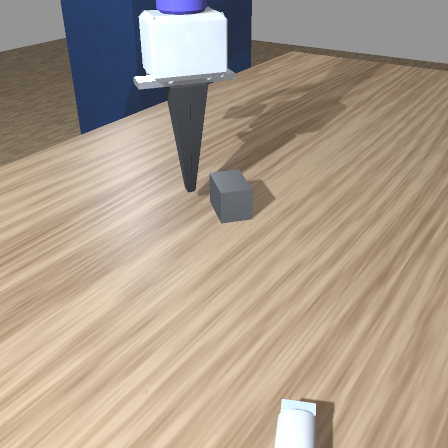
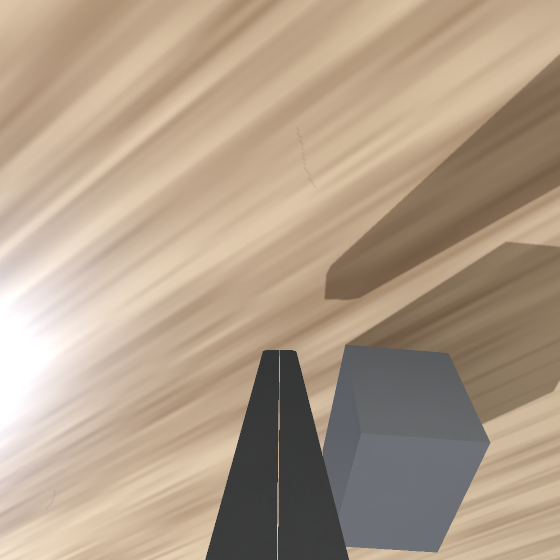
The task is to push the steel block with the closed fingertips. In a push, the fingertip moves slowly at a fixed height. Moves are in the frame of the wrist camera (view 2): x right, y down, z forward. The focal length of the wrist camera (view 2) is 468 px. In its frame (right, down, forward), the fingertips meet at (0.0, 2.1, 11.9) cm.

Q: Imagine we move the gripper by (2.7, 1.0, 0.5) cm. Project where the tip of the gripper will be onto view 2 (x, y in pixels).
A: (381, 394)

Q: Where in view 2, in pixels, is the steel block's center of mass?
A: (390, 447)

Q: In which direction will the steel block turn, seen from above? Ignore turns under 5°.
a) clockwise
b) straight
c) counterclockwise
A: a

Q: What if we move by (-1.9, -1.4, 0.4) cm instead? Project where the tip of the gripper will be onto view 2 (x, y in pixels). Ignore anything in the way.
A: (206, 306)

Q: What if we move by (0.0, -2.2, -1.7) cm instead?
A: (279, 273)

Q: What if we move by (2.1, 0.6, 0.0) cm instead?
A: (363, 383)

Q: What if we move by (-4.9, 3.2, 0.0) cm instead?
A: (88, 488)

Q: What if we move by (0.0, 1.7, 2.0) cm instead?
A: (279, 408)

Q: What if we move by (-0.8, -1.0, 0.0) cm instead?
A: (247, 320)

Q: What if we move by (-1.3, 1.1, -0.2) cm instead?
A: (228, 407)
